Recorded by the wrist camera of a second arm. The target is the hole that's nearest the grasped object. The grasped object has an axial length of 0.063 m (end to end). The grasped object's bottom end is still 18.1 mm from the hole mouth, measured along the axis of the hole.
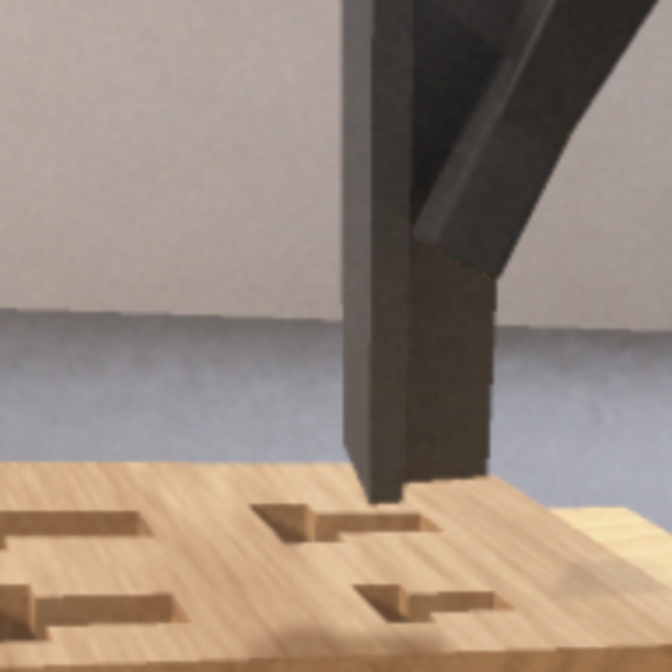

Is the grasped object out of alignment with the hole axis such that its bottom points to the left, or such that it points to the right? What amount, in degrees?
1° right
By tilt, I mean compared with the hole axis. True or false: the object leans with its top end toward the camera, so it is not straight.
True
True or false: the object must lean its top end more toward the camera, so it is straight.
False
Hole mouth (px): [438, 602]
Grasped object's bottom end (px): [418, 468]
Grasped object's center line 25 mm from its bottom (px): [423, 290]
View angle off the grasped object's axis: 61°
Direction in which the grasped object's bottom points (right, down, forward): [-0.10, 0.81, 0.58]
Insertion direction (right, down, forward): [-0.09, 0.95, 0.30]
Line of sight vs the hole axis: 75°
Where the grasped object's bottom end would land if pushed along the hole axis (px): [412, 602]
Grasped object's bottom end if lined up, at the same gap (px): [445, 469]
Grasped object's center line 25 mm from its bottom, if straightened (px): [428, 274]
